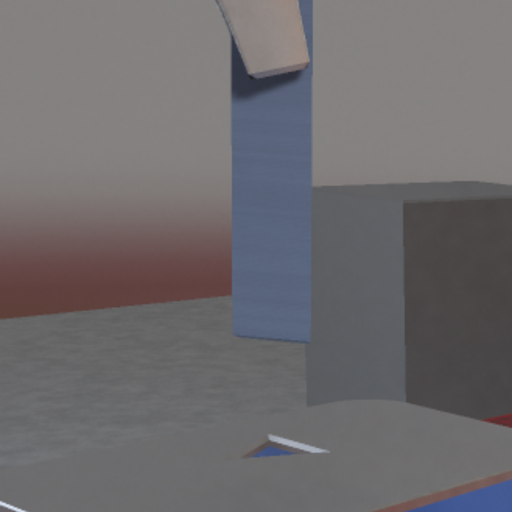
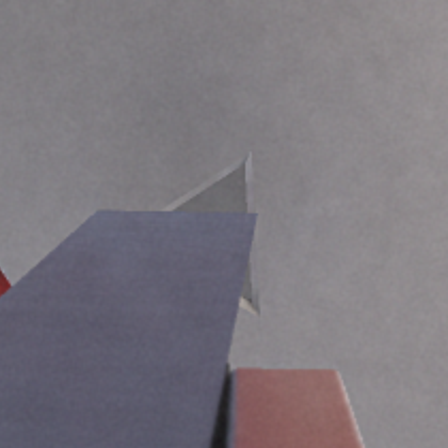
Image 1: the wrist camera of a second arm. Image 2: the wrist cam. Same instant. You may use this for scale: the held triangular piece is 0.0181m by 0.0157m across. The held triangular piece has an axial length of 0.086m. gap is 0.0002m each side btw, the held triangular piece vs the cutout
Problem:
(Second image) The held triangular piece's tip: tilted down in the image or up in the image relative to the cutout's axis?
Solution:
Down

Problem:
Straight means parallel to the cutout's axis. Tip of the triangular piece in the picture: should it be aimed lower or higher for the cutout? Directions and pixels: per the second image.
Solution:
higher

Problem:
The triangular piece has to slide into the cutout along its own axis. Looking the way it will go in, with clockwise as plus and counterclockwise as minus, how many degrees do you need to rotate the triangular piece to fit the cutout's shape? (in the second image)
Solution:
-34°

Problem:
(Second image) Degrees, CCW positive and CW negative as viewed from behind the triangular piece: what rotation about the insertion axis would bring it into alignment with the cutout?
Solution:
34°
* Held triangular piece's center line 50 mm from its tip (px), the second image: (109,386)
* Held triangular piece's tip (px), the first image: (282,337)
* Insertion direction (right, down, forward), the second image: [0.02, -0.01, 1.00]
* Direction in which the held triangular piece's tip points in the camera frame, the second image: [0.04, 0.03, 1.00]
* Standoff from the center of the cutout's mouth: 25 mm

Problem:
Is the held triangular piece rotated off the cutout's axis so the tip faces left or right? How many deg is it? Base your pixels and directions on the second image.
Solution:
Right, 1°
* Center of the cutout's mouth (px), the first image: (274,448)
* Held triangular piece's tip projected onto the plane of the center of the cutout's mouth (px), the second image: (191,216)

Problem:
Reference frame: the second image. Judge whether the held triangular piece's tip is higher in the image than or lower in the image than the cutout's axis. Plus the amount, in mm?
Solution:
Higher, 3 mm

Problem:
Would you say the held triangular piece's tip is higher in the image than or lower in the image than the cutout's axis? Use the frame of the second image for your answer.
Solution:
Higher
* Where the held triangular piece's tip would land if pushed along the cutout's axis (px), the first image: (286,444)
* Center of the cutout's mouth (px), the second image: (207,236)
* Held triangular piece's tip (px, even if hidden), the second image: (177,257)
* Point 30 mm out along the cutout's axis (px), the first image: (269,315)
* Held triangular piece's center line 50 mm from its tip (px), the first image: (283,107)
